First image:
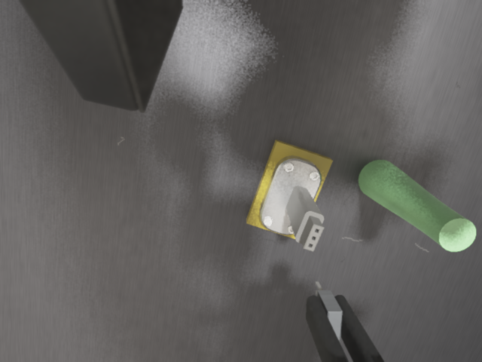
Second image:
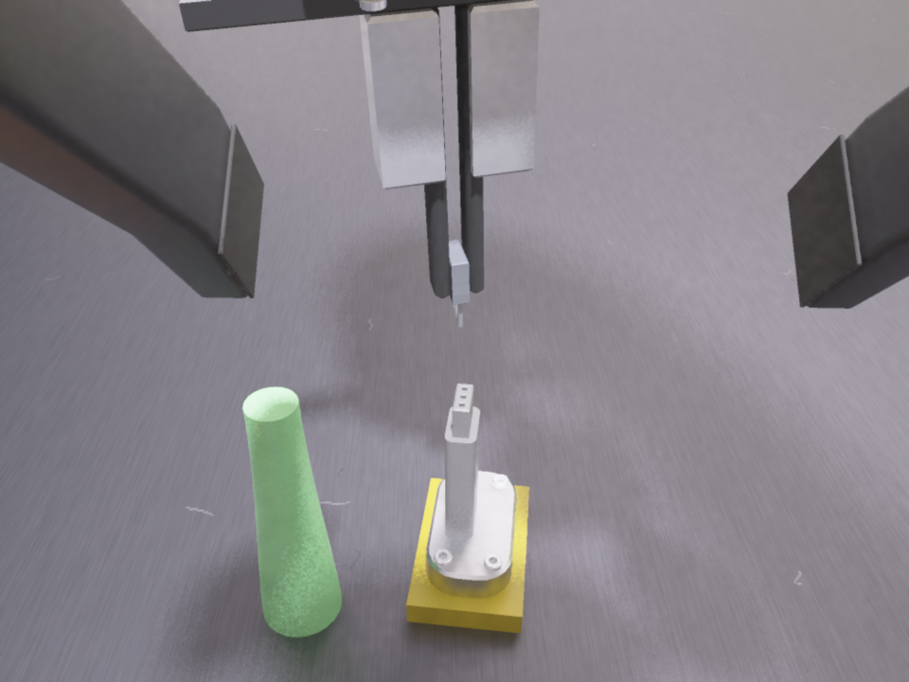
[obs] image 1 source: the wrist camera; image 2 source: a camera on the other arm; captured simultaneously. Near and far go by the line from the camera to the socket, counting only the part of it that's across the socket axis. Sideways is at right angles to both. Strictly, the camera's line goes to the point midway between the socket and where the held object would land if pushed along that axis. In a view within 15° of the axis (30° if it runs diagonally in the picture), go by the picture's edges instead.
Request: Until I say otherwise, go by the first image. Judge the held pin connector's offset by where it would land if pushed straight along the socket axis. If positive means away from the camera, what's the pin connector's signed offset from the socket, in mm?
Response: +12.2 mm
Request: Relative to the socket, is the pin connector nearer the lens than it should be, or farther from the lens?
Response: Farther
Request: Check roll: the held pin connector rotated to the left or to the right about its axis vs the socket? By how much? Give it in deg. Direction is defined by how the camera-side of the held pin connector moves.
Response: 18.7° left
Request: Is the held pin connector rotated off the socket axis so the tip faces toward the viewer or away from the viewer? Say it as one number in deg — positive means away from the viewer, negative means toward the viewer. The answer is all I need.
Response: 2.6
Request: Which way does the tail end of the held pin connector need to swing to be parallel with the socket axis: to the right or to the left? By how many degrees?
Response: 4.3° left
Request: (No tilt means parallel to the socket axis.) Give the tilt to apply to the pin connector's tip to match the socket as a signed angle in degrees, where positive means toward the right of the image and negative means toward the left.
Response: +4.3°
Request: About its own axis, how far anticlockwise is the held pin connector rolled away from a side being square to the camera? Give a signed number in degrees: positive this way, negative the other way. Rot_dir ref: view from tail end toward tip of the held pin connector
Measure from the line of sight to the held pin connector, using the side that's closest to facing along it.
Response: -25.8
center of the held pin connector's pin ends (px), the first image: (316, 291)
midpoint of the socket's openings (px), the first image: (313, 238)
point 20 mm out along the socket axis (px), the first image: (324, 263)
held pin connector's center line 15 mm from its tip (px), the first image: (328, 315)
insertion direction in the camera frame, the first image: [0.02, -0.28, 0.96]
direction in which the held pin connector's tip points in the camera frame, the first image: [-0.03, -0.21, 0.98]
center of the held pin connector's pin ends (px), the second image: (457, 318)
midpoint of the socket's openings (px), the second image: (463, 396)
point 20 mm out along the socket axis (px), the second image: (464, 335)
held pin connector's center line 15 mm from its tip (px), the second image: (456, 272)
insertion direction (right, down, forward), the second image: [-0.01, 0.82, 0.57]
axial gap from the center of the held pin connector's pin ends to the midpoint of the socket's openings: 16.3 mm
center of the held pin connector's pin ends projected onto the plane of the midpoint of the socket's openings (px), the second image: (457, 366)
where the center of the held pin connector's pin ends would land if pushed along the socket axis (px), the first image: (308, 268)
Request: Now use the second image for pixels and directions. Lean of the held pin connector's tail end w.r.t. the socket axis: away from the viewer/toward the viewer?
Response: toward
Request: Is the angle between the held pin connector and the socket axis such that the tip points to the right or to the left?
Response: right
